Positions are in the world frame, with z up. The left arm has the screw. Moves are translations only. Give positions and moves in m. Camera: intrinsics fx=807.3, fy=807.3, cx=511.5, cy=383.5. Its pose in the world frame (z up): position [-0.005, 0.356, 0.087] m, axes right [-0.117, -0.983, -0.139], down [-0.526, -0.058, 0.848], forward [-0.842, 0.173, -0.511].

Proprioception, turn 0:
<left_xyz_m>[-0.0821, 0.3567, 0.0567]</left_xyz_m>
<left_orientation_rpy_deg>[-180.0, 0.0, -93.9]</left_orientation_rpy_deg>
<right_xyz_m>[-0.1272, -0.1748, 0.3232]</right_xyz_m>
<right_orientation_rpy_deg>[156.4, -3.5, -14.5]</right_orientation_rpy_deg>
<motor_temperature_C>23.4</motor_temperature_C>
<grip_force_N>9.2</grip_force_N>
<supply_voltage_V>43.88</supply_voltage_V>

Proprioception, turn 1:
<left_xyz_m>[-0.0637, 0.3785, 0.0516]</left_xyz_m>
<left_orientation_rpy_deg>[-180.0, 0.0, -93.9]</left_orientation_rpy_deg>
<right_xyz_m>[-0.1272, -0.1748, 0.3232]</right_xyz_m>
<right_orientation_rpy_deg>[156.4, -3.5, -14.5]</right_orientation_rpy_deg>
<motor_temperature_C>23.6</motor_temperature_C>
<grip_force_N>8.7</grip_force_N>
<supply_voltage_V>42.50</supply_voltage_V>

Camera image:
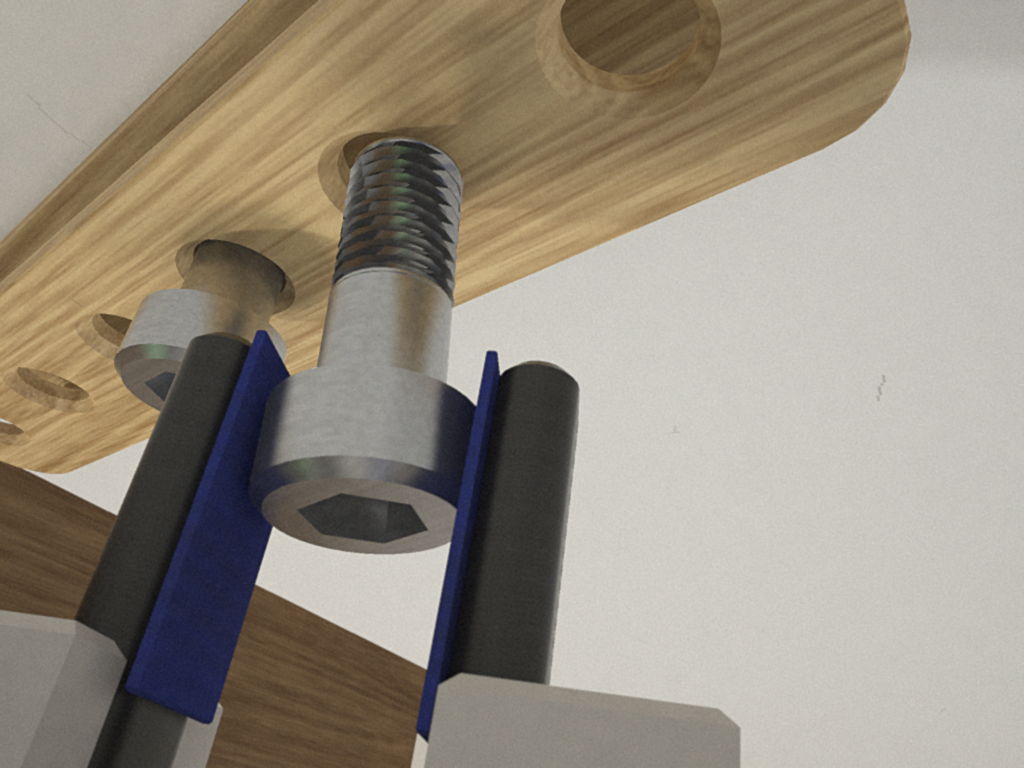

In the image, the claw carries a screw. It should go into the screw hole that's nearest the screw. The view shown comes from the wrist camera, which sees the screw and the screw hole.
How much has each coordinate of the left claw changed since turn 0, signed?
[0.0184, 0.0218, -0.0051]

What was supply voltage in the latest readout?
42.50 V
